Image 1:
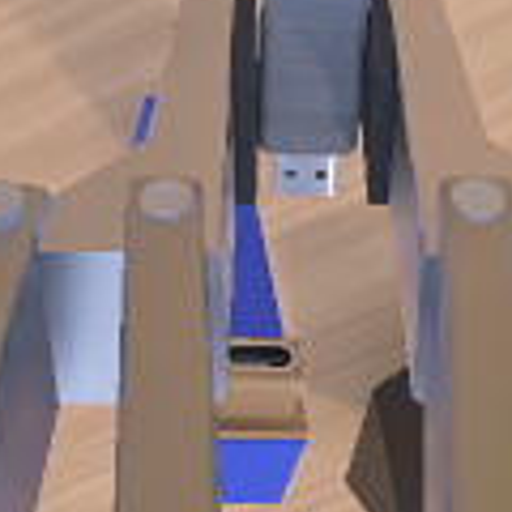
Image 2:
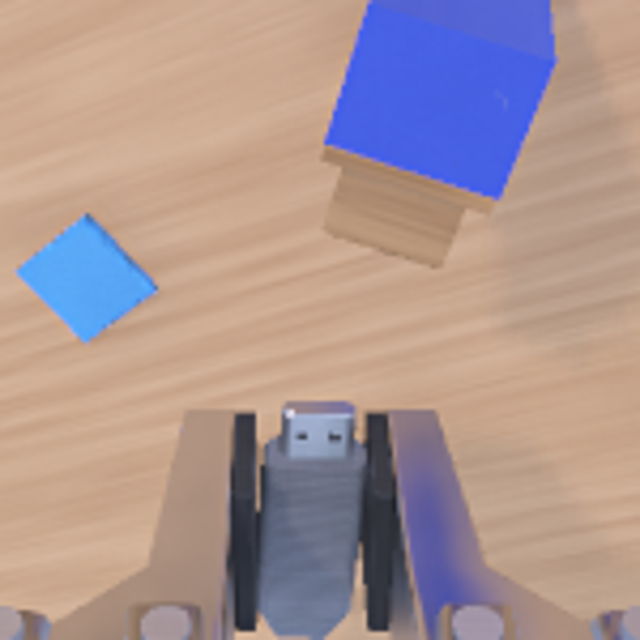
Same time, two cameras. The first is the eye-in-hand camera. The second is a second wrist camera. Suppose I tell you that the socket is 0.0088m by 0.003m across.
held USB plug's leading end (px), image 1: [303, 190]
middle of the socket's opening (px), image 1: [259, 355]
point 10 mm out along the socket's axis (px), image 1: [280, 302]
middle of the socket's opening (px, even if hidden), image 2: [383, 239]
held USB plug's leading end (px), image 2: [319, 407]
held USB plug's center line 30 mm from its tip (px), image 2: [304, 582]
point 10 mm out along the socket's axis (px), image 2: [353, 323]
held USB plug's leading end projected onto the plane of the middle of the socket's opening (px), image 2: [388, 217]
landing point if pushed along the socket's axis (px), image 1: [254, 324]
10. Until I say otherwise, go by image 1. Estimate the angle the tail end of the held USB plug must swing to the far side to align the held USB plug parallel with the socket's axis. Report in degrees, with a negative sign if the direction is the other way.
-2
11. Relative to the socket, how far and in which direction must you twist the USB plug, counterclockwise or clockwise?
Twist it 11° counterclockwise.
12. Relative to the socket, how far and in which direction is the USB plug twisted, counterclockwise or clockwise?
It's twisted 11° clockwise.
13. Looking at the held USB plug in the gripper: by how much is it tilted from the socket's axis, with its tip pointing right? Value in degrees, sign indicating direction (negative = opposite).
14
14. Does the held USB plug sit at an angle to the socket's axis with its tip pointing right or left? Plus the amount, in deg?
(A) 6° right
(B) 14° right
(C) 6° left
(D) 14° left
B
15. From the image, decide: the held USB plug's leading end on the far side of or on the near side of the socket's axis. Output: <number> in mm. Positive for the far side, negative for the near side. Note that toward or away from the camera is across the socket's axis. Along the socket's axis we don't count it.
4.2
